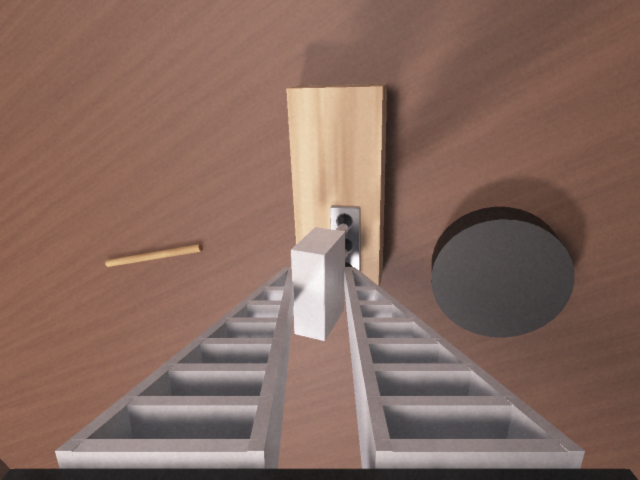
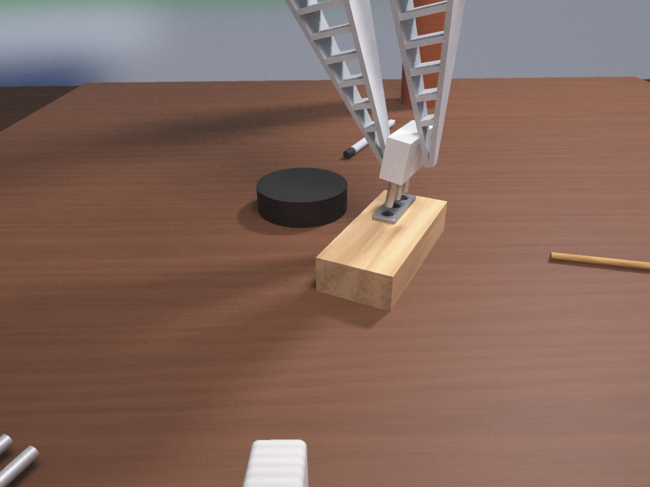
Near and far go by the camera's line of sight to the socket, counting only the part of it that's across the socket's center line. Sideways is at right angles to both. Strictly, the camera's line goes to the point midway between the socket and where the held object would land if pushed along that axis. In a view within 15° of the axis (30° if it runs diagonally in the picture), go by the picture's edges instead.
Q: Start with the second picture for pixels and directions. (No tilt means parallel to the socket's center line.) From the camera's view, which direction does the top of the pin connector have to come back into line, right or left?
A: Left

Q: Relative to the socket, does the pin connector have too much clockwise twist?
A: Yes.

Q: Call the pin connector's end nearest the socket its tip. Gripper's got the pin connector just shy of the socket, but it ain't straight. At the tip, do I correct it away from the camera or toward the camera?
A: Toward

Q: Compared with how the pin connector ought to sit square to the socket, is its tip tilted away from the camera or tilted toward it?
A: Away from the camera

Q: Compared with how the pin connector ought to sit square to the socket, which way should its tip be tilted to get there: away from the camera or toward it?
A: Toward it

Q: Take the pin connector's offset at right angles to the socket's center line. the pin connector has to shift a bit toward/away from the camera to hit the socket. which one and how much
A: toward, 2 mm

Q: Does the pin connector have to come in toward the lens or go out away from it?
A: in

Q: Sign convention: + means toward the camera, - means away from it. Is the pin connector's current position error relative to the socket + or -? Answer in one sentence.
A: The error is -.

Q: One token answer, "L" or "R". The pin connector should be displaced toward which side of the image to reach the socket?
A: L

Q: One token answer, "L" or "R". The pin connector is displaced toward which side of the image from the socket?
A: R

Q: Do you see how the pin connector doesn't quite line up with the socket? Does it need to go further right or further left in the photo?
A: It needs to go further left.
